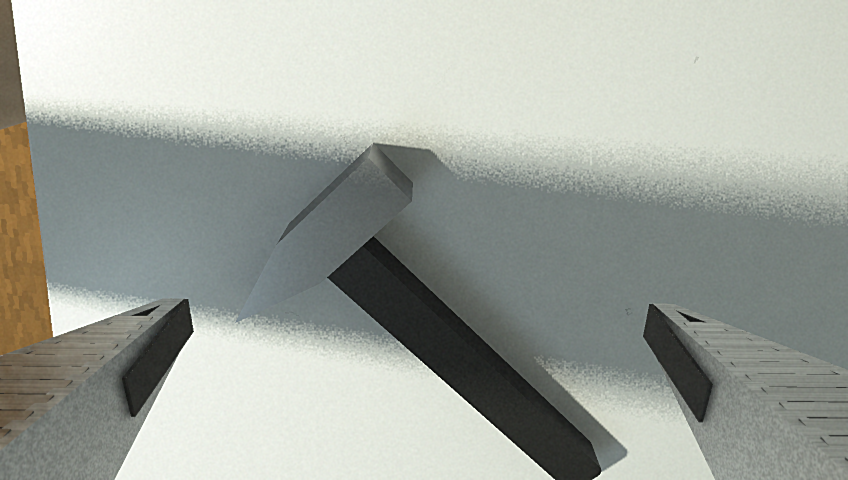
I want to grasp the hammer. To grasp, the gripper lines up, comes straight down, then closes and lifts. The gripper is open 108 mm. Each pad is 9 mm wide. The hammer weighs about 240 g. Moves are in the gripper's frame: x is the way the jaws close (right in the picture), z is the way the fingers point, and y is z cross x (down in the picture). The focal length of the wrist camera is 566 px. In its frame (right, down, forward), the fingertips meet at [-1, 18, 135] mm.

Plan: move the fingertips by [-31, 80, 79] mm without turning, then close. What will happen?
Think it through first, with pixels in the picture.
Open fingertips: [217, 381] and [473, 383]
Their height above the table: 5 mm
Way in: a finger hits the hammer at [477, 389].
Answer: A finger hits the hammer on the way in.
